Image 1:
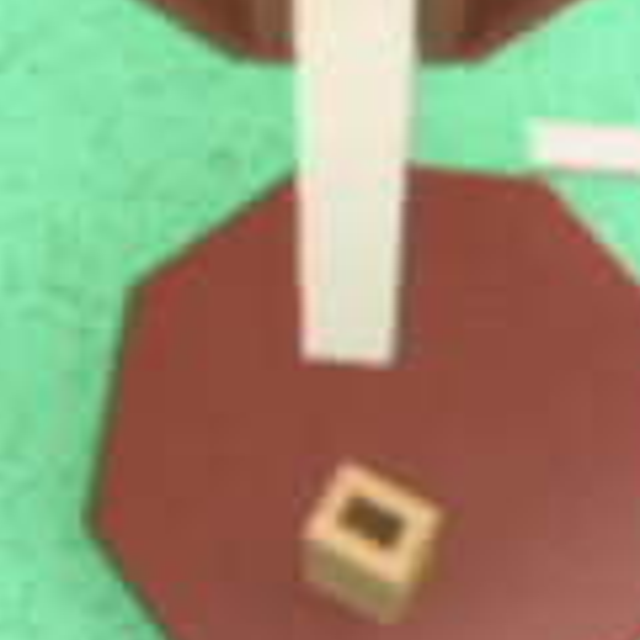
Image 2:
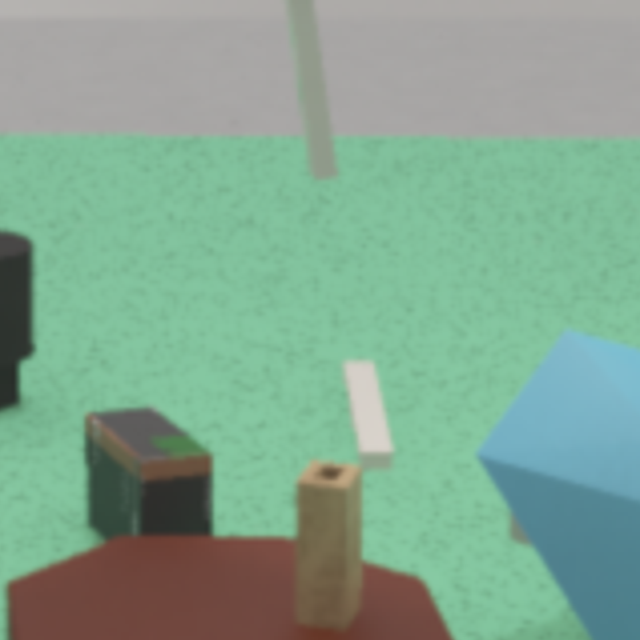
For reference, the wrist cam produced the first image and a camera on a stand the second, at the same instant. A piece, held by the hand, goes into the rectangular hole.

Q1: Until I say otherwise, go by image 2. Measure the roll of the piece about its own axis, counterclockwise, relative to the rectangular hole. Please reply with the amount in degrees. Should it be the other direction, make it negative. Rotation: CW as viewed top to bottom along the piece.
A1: 24

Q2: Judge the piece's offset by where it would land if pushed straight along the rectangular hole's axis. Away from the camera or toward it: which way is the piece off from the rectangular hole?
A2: toward

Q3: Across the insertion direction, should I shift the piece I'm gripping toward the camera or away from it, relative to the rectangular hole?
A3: I should shift it away from the camera.

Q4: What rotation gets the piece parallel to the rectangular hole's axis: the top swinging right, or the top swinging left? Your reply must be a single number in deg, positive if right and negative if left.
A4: 8

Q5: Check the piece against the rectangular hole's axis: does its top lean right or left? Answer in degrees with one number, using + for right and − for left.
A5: -8
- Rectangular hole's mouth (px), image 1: [372, 522]
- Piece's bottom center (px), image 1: [349, 336]
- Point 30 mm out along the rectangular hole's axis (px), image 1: [377, 455]
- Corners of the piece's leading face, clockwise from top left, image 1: [309, 311], [393, 318], [389, 362], [304, 355]
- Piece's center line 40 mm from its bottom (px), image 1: [354, 60]
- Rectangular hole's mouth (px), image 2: [328, 472]
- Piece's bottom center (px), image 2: [323, 173]
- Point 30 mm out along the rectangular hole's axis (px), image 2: [329, 323]
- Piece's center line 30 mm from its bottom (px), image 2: [301, 19]
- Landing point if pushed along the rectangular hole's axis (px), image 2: [321, 478]
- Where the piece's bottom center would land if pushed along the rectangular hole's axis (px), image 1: [345, 503]

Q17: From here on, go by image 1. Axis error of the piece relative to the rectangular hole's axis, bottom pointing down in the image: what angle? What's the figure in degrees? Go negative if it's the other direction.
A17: 8

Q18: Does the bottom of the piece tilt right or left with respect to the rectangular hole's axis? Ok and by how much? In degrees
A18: 0°
